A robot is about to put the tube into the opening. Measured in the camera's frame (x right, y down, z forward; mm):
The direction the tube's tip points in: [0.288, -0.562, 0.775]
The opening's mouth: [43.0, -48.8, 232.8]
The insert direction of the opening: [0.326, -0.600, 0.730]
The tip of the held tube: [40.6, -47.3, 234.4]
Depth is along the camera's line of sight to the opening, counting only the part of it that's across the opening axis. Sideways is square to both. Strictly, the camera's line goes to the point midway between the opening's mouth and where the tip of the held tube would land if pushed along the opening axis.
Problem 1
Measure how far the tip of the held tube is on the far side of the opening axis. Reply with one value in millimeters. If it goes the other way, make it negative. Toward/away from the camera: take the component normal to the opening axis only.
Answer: 3

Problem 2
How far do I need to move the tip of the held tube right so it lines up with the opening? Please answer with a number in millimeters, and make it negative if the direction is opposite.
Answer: 2

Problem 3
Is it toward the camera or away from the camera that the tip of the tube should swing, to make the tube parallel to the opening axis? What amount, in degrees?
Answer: Toward, 4°

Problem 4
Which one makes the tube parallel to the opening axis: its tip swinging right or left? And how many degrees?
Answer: Right, 1°
